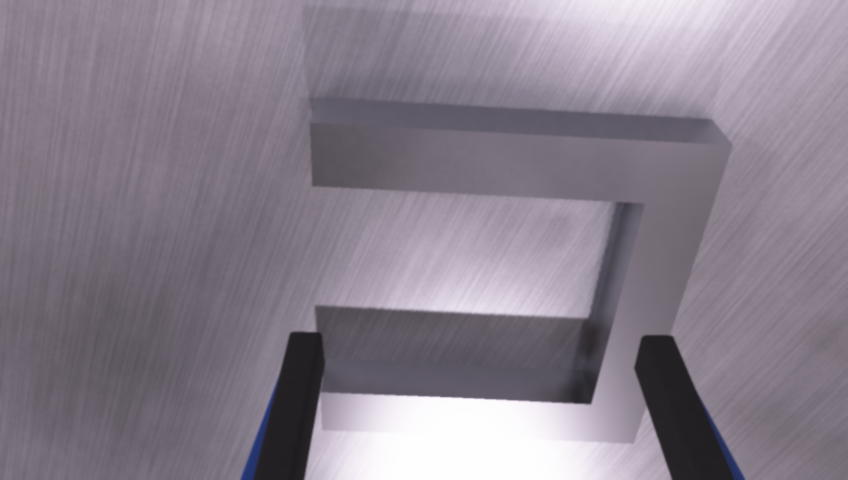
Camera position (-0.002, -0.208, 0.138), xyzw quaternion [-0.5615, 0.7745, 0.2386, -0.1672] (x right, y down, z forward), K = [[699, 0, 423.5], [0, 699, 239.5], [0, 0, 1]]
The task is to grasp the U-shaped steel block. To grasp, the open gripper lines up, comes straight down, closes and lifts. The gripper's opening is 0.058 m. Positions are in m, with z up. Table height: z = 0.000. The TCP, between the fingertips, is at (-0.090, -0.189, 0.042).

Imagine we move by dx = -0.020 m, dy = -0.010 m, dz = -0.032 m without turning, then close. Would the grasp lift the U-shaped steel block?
No

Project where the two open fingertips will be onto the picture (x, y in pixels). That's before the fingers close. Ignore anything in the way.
(412, 307) and (659, 310)

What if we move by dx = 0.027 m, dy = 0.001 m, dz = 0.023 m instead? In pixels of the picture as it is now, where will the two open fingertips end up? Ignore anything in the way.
(217, 325) and (638, 329)

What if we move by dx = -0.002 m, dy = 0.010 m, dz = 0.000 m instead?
(278, 370) and (583, 373)

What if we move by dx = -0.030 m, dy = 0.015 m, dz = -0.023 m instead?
(326, 385) and (569, 388)
